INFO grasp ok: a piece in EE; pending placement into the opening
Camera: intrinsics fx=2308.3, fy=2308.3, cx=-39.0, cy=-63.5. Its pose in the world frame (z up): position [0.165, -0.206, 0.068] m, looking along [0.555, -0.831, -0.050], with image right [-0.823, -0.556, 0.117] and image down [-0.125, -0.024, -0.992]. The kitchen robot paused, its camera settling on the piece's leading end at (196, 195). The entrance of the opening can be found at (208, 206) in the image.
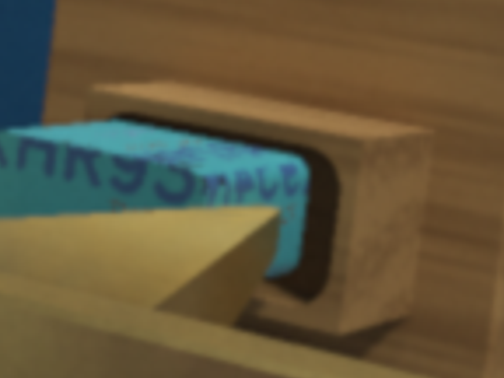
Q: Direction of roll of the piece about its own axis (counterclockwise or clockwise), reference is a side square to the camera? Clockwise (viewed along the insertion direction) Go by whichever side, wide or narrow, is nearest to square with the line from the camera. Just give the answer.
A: clockwise
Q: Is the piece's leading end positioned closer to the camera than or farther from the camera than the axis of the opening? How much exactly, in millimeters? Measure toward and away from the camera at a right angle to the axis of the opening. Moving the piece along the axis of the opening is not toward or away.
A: closer, 0.7 mm
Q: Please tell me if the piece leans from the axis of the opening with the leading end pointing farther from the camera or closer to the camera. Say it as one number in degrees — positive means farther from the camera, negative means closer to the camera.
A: 0
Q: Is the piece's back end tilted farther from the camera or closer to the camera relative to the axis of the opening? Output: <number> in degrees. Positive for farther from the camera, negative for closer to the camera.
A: 0
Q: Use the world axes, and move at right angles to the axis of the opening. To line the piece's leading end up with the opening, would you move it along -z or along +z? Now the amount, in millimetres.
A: -z, 1.5 mm
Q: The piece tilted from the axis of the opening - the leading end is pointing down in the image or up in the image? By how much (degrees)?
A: 0°
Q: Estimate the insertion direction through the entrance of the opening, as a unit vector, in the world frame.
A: [0.00, -1.00, 0.00]
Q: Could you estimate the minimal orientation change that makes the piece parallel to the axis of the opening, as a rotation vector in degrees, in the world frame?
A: [0, 0, 0]
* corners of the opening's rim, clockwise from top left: (99, 105), (345, 152), (325, 314), (80, 256)
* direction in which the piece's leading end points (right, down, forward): [0.56, 0.02, 0.83]
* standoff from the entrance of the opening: 3.5 mm
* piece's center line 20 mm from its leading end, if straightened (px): (97, 210)
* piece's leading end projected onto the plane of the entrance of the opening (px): (212, 193)
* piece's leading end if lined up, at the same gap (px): (192, 209)
